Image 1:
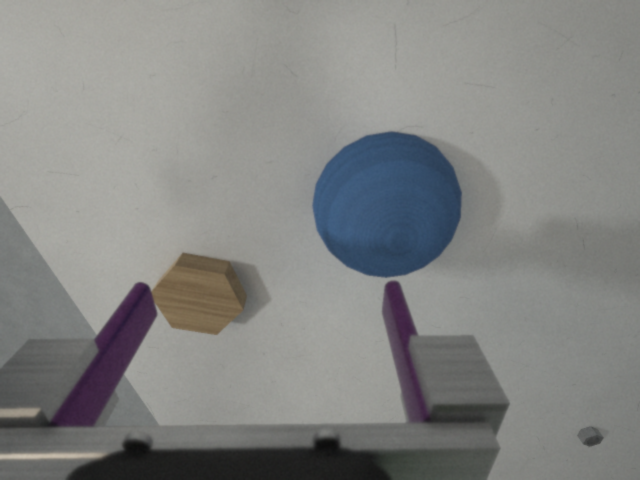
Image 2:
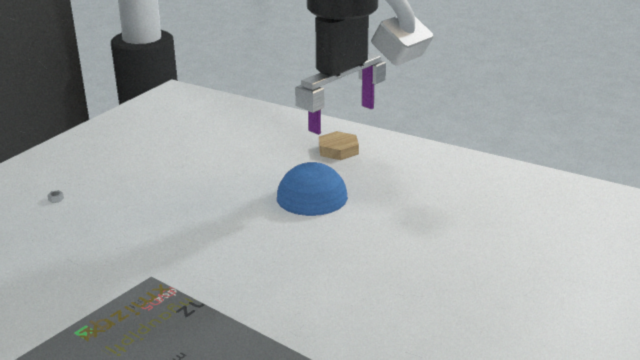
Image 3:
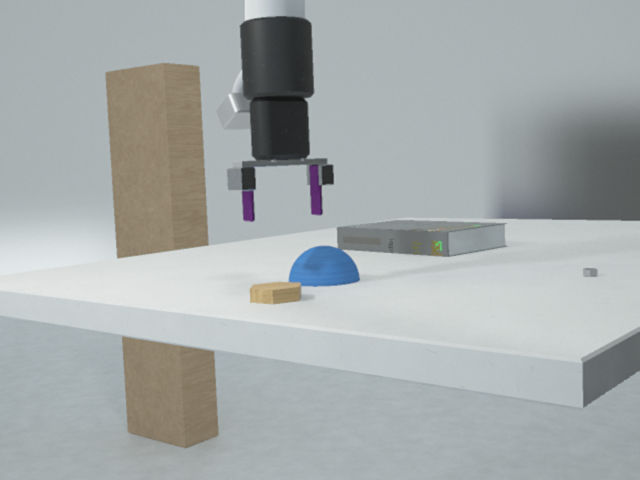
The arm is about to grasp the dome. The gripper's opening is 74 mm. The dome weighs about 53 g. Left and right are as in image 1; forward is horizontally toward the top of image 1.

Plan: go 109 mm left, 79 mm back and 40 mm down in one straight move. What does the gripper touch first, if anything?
Nothing
